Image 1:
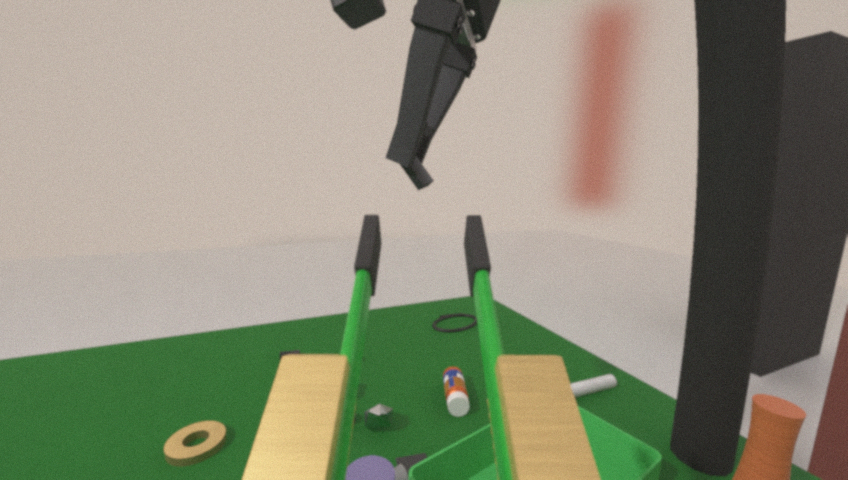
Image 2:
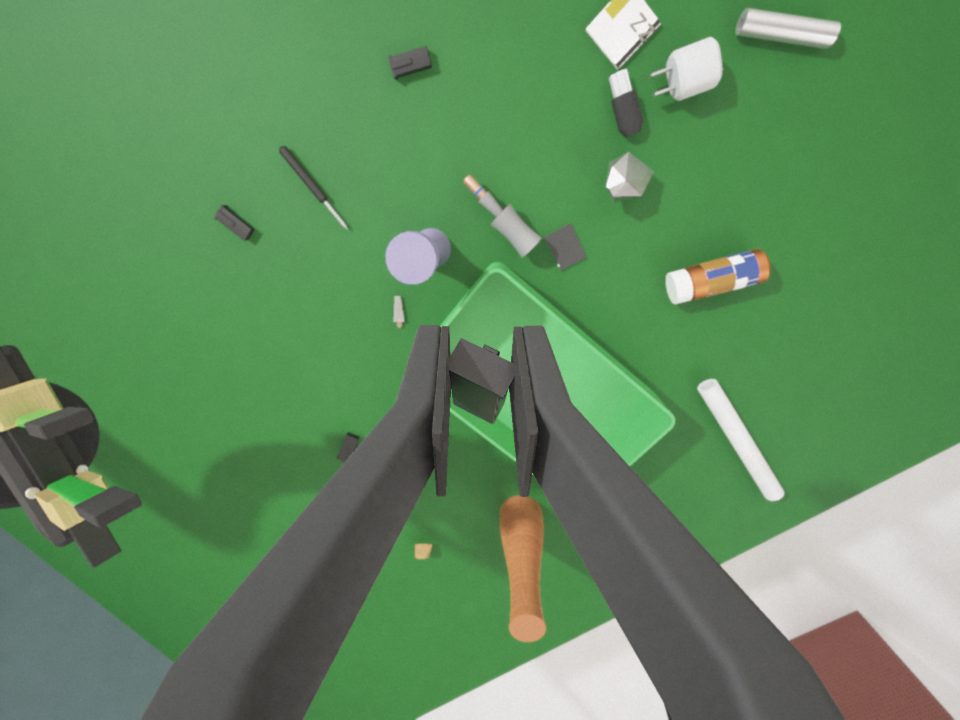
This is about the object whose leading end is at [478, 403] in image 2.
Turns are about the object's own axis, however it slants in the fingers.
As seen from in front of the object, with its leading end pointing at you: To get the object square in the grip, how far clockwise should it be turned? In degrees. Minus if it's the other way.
28

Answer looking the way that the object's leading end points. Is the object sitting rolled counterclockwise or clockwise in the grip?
clockwise
